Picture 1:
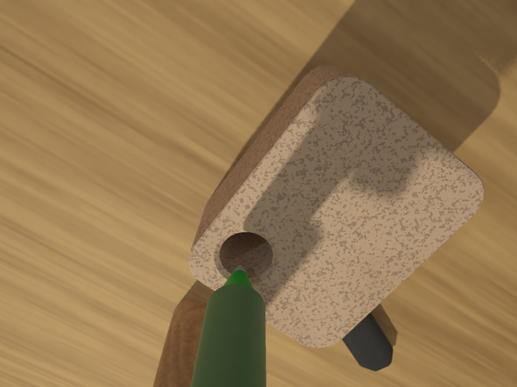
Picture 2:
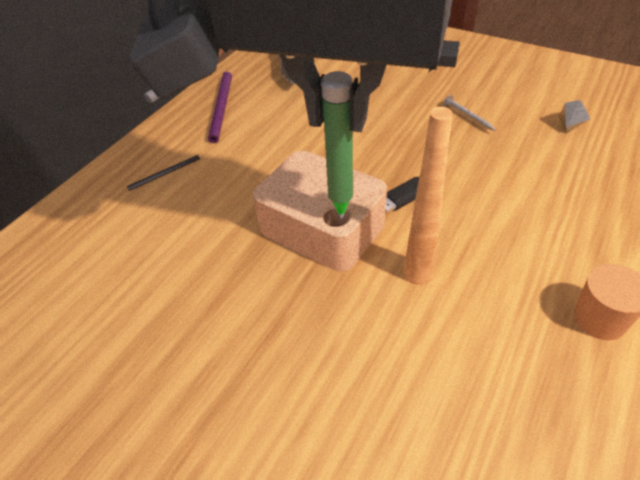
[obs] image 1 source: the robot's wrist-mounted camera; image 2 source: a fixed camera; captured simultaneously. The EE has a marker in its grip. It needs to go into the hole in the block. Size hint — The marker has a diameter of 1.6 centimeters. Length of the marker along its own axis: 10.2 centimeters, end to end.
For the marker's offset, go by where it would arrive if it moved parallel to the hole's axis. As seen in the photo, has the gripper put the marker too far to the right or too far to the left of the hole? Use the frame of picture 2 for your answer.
It has put it too far to the right.
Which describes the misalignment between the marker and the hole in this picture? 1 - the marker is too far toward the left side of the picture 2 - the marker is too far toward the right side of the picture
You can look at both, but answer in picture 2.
2
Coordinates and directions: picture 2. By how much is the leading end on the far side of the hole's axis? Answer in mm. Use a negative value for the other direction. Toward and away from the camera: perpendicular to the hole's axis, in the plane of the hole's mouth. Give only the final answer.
-1.8
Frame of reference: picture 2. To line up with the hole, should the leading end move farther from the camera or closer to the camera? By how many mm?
farther, 1.8 mm
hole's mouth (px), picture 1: (246, 258)
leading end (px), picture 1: (240, 267)
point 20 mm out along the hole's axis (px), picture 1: (243, 297)
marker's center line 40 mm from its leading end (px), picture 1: (230, 363)
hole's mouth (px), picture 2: (336, 215)
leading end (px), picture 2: (341, 217)
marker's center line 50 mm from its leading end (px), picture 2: (339, 157)
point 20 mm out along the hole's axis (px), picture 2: (335, 193)
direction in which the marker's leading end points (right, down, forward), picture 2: [0.05, 0.66, 0.75]
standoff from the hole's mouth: 0.1 mm
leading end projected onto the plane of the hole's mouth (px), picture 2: (341, 217)
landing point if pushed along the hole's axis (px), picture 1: (240, 266)
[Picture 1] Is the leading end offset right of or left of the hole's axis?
left
